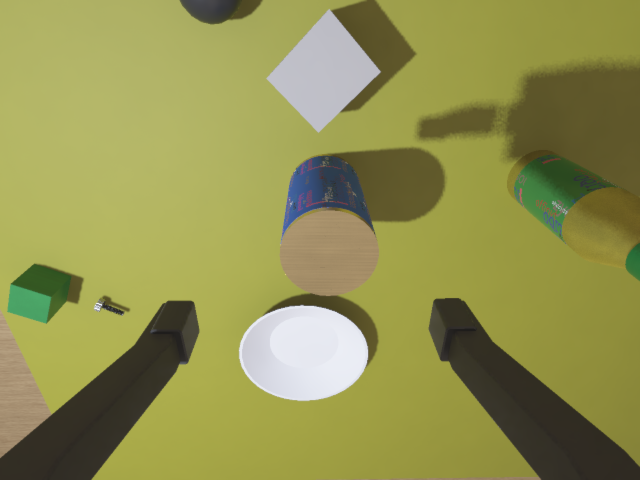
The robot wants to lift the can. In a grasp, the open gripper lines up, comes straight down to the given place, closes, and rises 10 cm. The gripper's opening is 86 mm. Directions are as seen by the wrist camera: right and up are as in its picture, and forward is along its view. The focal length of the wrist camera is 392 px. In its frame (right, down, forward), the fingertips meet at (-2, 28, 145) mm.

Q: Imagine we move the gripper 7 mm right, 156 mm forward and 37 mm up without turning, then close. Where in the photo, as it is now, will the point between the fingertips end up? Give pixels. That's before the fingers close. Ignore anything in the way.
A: (326, 228)

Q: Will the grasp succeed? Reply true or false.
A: true

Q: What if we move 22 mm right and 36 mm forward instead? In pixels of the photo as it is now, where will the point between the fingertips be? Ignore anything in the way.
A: (362, 300)

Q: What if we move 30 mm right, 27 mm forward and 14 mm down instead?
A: (384, 335)

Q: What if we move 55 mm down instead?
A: (314, 464)

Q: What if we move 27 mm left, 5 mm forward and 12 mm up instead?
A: (244, 281)
